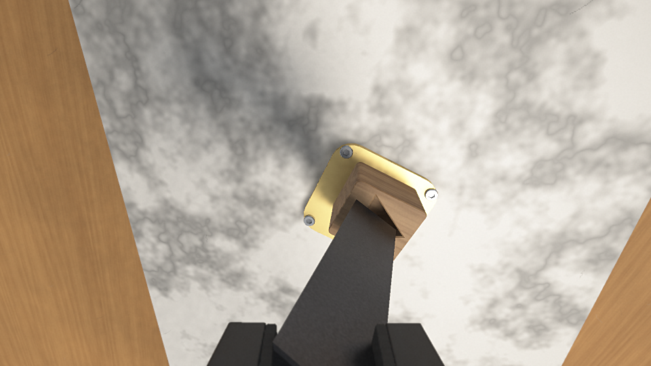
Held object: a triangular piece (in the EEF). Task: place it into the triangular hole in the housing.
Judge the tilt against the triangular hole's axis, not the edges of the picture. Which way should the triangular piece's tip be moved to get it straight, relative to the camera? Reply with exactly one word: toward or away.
toward
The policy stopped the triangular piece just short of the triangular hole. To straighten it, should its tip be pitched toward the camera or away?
Its tip should be pitched toward the camera.
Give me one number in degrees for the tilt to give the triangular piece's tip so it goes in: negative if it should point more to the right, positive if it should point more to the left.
+8°
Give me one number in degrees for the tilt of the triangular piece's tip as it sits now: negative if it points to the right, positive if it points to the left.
-8°
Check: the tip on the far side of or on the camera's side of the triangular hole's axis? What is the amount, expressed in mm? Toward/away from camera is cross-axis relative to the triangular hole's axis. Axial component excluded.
camera's side, 1.7 mm
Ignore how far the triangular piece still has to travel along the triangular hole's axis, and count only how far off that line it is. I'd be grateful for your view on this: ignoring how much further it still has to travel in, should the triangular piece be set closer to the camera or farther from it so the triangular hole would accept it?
farther
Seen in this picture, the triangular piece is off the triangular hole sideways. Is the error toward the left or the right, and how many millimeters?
Toward the left, 3.8 mm
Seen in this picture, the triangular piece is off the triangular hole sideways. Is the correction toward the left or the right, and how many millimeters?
Toward the right, 3.8 mm
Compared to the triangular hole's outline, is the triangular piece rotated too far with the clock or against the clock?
against
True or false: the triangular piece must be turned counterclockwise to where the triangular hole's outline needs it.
False
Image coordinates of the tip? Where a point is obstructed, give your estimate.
(367, 224)
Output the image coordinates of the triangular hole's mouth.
(376, 223)
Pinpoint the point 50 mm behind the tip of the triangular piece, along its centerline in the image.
(345, 287)
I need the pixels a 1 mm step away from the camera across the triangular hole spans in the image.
1.9
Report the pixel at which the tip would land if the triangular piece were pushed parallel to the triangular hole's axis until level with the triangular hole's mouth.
(367, 221)
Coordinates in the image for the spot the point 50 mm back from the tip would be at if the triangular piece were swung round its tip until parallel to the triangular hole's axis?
(372, 313)
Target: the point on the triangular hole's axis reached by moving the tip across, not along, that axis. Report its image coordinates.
(376, 226)
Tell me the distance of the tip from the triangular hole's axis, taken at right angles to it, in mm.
4.2 mm
